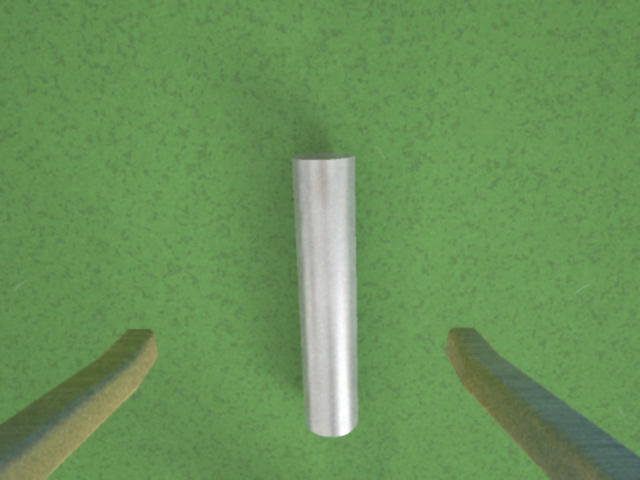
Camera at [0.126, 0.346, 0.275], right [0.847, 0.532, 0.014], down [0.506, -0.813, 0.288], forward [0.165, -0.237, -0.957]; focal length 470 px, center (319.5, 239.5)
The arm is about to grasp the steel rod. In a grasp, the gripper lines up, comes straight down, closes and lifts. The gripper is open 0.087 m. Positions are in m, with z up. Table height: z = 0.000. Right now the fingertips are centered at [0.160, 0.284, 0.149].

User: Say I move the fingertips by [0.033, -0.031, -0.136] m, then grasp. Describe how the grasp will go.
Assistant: It's held firmly, and lifts cleanly.

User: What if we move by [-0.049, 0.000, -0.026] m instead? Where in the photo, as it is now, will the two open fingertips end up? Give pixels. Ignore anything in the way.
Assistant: [49, 237] and [309, 236]

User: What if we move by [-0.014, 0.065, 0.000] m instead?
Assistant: [219, 129] and [550, 129]
